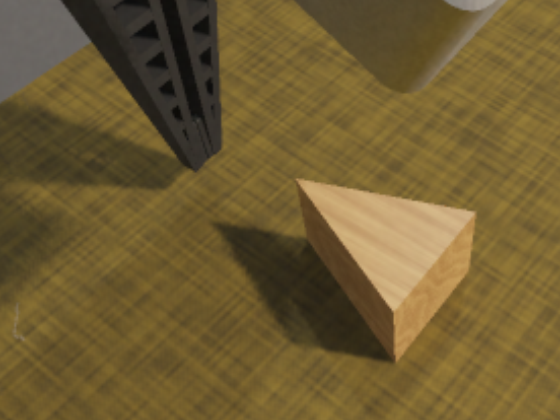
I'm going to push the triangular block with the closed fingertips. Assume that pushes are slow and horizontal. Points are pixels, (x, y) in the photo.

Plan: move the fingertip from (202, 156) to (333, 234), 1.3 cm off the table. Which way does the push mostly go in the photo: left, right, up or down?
right

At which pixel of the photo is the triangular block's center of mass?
(388, 262)

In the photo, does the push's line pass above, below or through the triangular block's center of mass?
Through it

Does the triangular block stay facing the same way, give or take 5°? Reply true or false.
true
